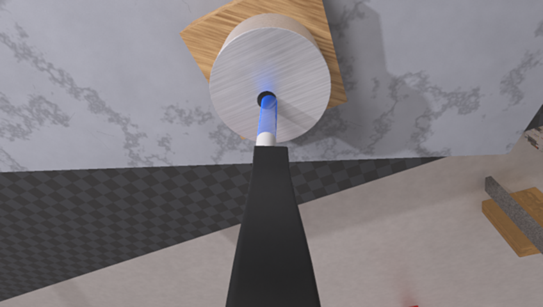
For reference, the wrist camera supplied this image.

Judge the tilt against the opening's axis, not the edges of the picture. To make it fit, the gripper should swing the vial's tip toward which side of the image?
Left
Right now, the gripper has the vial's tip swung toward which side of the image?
Right
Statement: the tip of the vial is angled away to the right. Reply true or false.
true
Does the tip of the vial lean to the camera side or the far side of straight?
It leans to the camera side, by 2°.
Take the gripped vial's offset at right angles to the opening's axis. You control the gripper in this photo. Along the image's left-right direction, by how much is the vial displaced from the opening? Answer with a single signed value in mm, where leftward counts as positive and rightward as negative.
-2 mm
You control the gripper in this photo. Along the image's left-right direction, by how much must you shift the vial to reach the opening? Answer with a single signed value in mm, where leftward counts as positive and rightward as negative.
+2 mm
